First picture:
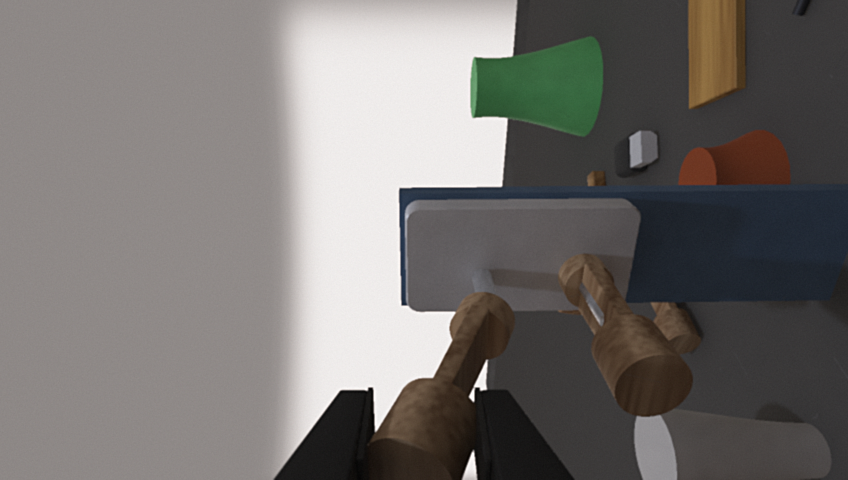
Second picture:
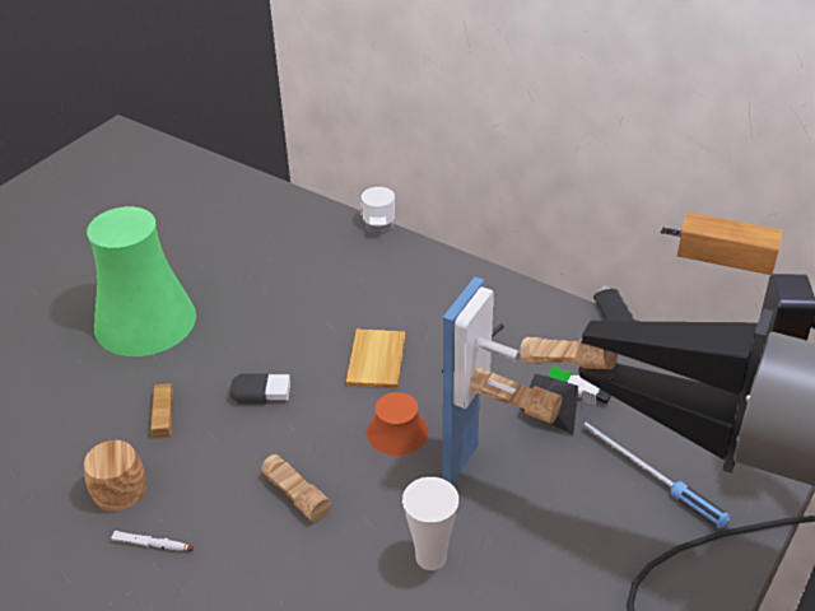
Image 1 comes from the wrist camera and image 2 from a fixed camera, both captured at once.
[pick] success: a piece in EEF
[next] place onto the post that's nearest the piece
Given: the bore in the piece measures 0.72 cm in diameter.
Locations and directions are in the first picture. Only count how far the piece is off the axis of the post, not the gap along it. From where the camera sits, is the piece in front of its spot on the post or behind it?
in front

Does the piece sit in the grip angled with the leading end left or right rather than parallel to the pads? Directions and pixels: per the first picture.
Right

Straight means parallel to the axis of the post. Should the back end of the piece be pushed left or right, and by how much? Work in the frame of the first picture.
Right, 22°

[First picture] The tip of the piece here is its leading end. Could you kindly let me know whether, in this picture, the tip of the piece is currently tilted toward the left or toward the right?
The tip is tilted toward the right.
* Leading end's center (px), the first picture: [486, 316]
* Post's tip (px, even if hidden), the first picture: [494, 324]
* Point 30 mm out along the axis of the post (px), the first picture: [512, 392]
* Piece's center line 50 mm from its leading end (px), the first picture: [425, 441]
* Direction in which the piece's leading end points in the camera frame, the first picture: [0.36, -0.40, 0.85]
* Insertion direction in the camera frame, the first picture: [-0.03, -0.41, 0.91]
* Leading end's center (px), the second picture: [526, 350]
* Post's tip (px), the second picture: [518, 356]
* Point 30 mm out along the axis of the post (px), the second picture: [561, 372]
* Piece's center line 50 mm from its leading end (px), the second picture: [596, 352]
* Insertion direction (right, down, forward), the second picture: [-0.87, -0.31, 0.38]
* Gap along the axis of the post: 3.3 mm
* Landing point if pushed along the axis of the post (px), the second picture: [522, 348]
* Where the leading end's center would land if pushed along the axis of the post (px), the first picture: [485, 310]

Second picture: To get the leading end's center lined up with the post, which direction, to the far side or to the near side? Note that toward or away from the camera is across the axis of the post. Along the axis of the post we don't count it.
Near side

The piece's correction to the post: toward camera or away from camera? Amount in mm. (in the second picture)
Toward camera, 1.1 mm.

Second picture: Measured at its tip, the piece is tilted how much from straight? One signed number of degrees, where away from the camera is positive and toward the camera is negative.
+17°

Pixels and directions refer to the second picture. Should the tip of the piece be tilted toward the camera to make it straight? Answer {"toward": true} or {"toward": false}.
{"toward": true}

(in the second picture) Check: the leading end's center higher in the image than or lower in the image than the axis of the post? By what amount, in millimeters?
Higher, 5.6 mm

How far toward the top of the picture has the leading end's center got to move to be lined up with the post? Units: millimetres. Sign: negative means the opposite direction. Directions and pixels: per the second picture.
-5.6
